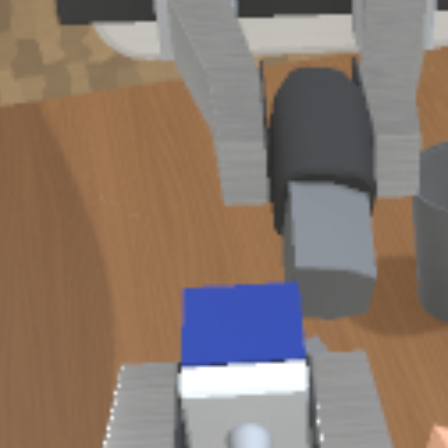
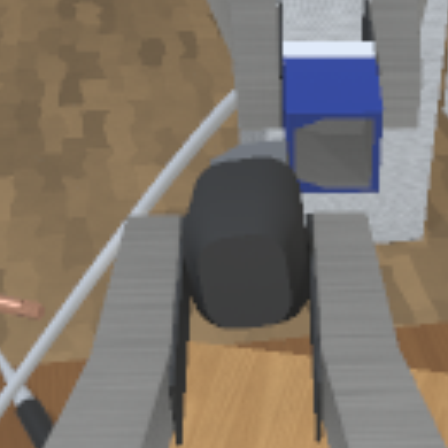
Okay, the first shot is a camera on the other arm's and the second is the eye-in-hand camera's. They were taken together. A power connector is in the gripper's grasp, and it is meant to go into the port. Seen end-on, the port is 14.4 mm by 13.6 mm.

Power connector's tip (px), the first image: [331, 295]
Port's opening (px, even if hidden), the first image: [245, 331]
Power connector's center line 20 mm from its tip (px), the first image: [323, 196]
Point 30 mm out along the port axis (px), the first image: [241, 223]
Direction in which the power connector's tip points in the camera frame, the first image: [0.08, 0.88, -0.47]
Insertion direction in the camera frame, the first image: [0.10, 0.68, -0.73]
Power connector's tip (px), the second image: [253, 182]
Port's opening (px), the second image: [333, 154]
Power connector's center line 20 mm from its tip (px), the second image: [250, 223]
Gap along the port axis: 8 mm
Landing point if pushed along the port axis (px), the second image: [254, 155]
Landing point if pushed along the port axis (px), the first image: [335, 325]
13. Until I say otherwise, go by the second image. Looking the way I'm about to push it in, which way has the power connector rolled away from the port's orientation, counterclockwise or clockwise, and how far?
Counterclockwise, 7°.
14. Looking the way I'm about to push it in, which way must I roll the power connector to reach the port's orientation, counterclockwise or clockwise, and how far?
Clockwise, 7°.
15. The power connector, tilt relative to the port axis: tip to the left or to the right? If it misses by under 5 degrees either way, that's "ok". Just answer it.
ok
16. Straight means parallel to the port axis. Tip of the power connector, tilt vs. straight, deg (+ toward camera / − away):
-19°
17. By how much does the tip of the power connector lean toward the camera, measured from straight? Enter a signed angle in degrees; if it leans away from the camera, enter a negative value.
-19°
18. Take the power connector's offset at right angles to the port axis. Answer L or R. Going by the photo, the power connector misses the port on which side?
L
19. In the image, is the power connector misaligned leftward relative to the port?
Yes
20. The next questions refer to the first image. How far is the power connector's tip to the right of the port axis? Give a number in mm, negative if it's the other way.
14
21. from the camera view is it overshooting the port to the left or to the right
to the right
